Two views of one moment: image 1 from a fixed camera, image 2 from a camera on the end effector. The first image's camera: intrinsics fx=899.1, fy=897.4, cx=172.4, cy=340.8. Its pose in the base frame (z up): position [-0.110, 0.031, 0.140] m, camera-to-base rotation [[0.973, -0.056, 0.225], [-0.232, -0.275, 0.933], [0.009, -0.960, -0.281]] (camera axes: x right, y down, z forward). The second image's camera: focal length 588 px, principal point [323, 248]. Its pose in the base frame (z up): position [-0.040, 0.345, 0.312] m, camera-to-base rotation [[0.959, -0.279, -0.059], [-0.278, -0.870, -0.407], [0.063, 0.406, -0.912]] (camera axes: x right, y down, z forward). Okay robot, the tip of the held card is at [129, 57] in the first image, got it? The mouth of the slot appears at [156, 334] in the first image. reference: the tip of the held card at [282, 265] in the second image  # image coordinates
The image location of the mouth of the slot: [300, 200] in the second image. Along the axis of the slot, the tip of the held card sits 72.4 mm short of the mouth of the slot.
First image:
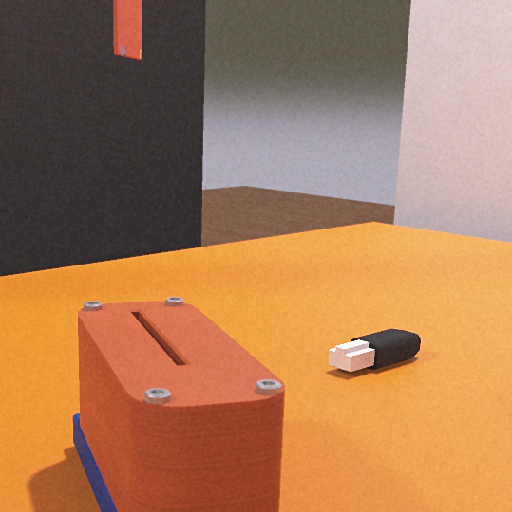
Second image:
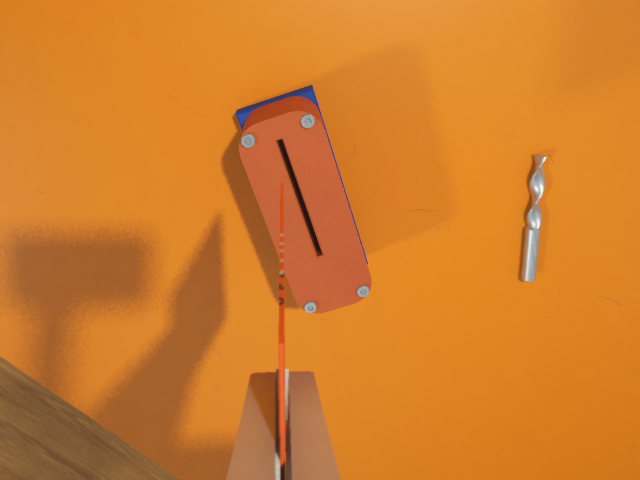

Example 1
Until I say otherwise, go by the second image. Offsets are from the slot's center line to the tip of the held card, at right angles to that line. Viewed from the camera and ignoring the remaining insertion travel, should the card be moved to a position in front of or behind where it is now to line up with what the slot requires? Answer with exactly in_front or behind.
behind
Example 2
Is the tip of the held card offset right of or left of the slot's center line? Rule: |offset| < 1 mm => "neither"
left
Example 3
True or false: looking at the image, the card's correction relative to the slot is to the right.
True
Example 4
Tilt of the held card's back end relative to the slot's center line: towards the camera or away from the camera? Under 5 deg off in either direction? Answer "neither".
neither
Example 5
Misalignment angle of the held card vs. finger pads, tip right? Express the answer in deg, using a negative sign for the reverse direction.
0
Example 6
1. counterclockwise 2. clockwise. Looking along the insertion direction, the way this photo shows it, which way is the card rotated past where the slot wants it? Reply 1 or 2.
2
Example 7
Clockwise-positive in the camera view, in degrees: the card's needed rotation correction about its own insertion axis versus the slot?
-19°
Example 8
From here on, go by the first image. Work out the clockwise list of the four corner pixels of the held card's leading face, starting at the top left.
[114, 54], [118, 54], [141, 59], [138, 59]
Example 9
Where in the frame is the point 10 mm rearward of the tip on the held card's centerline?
[129, 15]
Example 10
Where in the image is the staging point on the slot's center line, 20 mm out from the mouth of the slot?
[156, 262]
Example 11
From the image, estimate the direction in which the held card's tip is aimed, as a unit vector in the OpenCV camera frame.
[-0.01, 0.96, 0.28]
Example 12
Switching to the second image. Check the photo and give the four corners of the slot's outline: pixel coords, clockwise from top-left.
[276, 141], [282, 139], [322, 255], [317, 257]
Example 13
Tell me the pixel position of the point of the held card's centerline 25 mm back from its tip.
[282, 304]
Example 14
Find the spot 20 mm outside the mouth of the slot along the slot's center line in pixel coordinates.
[302, 217]
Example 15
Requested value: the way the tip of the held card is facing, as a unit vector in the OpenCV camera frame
[-0.06, -0.41, 0.91]
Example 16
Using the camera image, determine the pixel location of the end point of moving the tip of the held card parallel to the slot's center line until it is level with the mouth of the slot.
[282, 191]
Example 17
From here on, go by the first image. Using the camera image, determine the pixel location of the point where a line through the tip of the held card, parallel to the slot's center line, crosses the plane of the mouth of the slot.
[130, 329]
